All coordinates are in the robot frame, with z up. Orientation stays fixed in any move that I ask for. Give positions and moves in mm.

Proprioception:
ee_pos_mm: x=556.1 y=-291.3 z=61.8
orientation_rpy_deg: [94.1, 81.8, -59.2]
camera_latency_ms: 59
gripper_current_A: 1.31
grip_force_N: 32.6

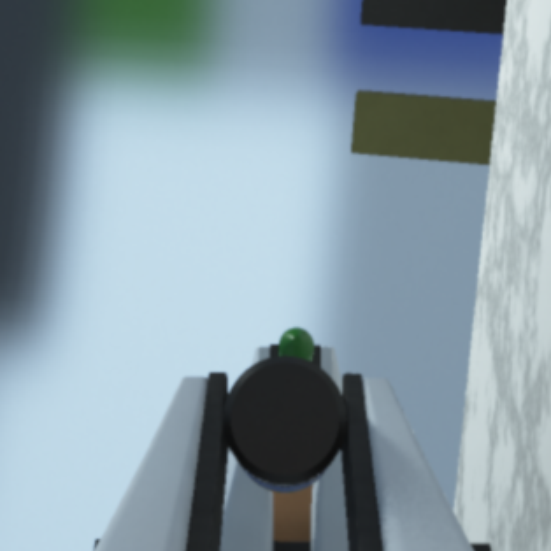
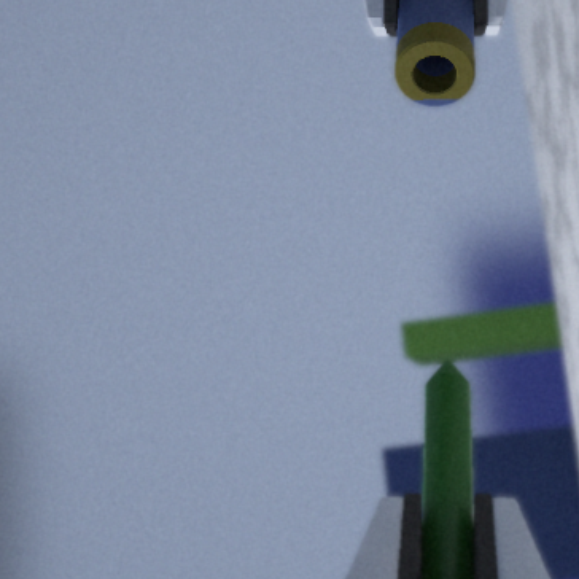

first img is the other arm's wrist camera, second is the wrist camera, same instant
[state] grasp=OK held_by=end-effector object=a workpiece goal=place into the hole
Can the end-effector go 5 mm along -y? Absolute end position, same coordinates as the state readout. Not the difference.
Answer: x=556.1 y=-296.3 z=61.8
